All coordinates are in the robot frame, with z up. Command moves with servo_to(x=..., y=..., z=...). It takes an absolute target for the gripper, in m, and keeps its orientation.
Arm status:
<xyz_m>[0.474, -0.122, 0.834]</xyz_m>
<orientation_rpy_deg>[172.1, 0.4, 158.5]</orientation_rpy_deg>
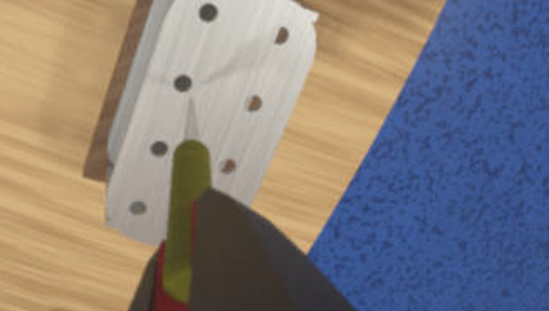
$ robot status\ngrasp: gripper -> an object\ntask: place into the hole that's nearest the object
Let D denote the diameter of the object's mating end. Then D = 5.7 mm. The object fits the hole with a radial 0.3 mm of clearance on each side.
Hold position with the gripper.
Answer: servo_to(x=0.474, y=-0.122, z=0.834)
